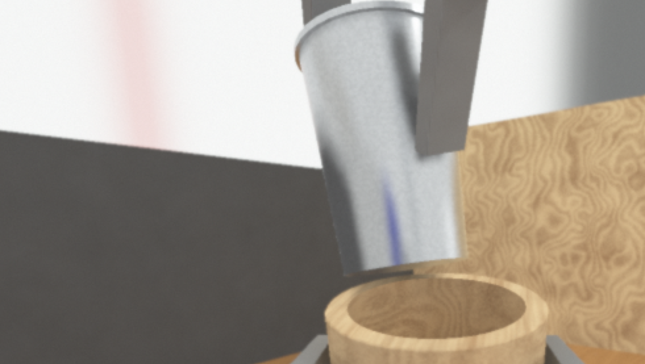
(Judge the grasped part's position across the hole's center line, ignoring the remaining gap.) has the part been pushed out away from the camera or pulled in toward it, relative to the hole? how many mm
pushed out away from the camera, 16.2 mm
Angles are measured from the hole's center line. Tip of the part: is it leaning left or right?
Right.
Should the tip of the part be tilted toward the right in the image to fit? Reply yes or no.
no
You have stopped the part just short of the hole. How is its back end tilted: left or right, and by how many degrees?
Left, 7°
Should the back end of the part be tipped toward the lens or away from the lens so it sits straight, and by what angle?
Toward the lens, 18°
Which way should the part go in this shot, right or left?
It should go right.
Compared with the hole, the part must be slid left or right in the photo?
Right
